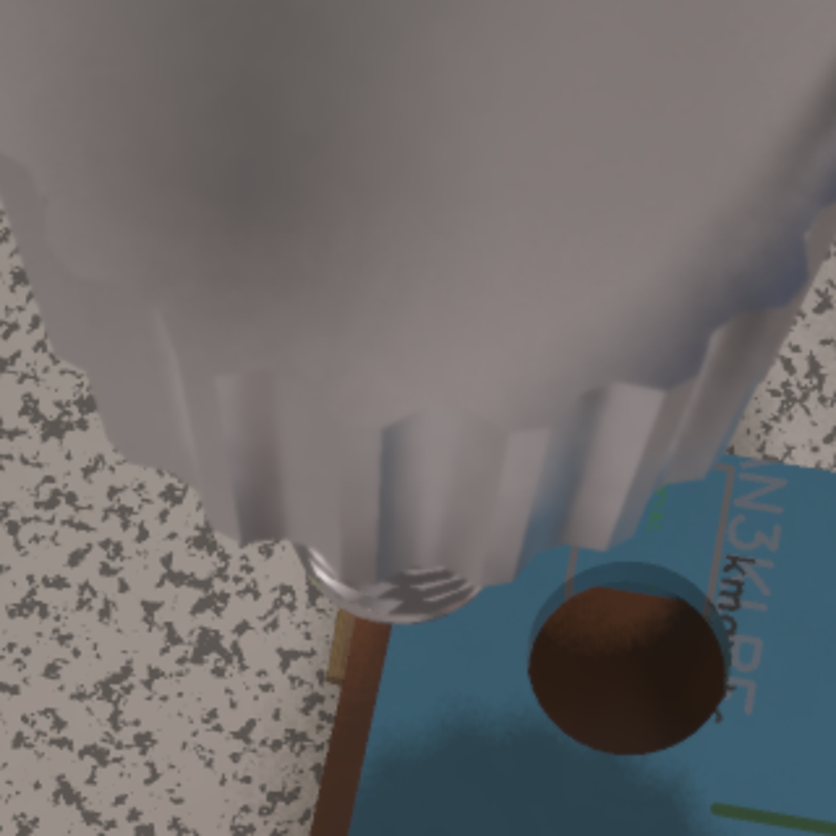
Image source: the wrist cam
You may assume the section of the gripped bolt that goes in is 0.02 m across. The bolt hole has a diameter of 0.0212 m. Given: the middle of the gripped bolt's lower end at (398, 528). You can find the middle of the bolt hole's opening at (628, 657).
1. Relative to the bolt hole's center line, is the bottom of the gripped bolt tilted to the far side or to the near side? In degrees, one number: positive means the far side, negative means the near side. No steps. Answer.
0
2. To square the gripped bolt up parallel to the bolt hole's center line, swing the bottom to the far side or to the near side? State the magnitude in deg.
0 deg
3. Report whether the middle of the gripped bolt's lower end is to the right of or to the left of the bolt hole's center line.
left
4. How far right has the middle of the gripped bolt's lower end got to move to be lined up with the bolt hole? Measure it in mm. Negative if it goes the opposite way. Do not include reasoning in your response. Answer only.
21.4
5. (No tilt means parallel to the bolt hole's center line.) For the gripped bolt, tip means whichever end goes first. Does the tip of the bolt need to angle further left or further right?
Further right
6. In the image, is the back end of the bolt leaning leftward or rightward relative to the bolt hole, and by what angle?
Rightward, 8°
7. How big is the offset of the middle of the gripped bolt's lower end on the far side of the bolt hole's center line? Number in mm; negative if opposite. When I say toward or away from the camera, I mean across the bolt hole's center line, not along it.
6.2
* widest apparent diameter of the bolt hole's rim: 204 px
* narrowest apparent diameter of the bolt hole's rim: 193 px
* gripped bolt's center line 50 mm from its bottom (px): (424, 148)
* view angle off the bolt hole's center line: 20 deg
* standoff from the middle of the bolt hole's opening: 20.7 mm
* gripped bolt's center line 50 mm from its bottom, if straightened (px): (306, 155)
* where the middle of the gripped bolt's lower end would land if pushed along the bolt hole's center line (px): (419, 614)
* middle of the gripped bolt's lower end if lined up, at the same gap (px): (638, 576)
